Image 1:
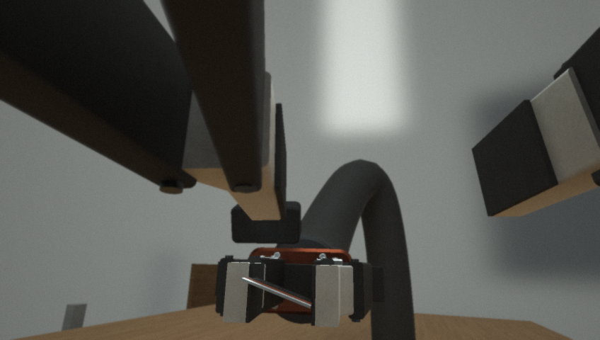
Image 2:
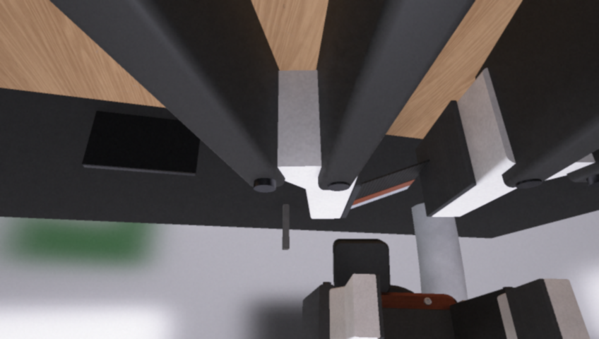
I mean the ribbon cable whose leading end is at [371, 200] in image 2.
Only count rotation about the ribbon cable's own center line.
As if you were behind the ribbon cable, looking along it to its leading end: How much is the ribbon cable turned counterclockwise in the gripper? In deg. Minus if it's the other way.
+19
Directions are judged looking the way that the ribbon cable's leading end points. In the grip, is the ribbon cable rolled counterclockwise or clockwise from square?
counterclockwise
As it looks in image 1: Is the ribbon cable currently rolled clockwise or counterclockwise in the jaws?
clockwise
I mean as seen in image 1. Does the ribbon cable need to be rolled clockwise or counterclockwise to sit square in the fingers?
counterclockwise
